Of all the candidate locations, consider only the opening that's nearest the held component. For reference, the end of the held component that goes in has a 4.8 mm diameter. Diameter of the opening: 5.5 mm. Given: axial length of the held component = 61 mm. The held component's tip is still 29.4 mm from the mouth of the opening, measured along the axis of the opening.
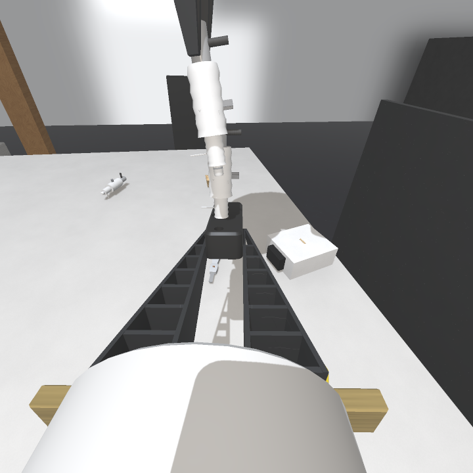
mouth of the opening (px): (218, 228)
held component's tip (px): (219, 175)
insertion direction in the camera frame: [0.00, 0.91, 0.41]
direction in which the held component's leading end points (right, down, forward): [0.13, 0.91, 0.39]
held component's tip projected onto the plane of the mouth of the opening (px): (220, 228)
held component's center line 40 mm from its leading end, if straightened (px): (216, 83)
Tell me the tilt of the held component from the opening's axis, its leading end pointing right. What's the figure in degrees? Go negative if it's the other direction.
7
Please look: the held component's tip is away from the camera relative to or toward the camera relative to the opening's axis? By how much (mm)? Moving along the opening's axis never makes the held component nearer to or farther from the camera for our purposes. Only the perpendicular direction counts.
toward, 0.4 mm
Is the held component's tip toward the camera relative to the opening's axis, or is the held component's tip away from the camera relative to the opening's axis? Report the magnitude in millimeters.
toward, 0.4 mm
